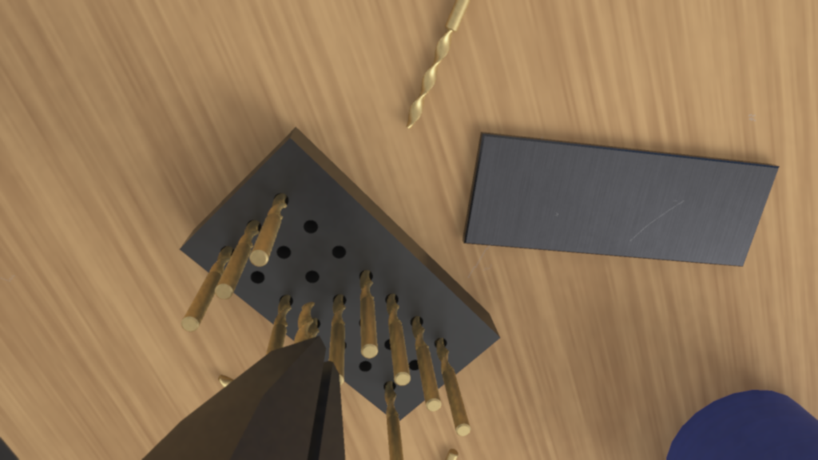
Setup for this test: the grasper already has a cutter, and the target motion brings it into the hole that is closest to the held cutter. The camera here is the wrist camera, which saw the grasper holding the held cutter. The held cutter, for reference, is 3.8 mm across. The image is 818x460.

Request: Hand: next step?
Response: It's lined up and straight, so slide it straight in.
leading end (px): [308, 305]
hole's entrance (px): [312, 276]
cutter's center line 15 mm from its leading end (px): [303, 336]
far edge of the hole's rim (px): [311, 283]
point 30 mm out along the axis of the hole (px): [303, 330]
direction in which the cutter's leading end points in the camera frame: [-0.09, -0.36, 0.93]
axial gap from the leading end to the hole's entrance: 17.3 mm
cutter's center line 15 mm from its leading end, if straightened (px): [303, 336]
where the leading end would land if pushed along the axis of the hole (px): [312, 277]
